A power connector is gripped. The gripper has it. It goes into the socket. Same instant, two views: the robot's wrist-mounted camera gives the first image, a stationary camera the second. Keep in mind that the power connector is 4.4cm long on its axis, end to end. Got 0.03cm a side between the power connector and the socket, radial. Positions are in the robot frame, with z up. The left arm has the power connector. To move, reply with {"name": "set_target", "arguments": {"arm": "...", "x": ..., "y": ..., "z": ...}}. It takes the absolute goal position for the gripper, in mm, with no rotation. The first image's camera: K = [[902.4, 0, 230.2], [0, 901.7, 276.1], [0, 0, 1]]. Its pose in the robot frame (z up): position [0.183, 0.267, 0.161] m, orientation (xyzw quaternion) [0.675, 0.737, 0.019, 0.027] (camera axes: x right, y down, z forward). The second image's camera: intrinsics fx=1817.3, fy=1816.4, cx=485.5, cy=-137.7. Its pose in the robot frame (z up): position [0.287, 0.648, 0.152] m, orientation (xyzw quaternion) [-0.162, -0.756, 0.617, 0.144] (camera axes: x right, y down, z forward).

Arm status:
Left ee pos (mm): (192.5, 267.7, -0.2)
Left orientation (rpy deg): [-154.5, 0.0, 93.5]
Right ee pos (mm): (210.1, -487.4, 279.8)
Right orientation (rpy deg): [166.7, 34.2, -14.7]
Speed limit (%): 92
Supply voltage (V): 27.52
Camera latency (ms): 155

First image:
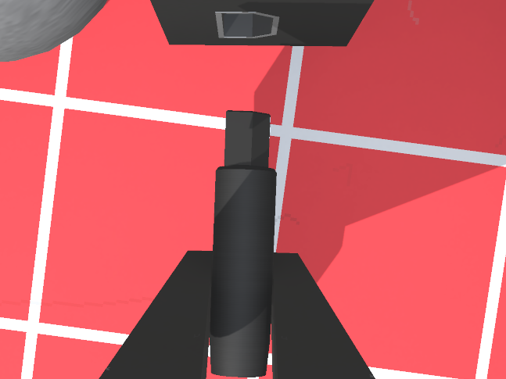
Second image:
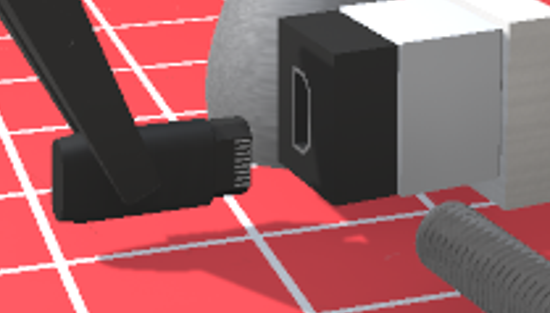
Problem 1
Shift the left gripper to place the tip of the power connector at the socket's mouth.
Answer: {"name": "set_target", "arguments": {"arm": "left", "x": 178.5, "y": 266.3, "z": 8.2}}
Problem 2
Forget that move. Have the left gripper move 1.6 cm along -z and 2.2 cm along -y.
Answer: {"name": "set_target", "arguments": {"arm": "left", "x": 192.5, "y": 245.7, "z": -16.2}}
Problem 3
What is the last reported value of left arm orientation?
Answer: [-154.5, 0.0, 93.5]
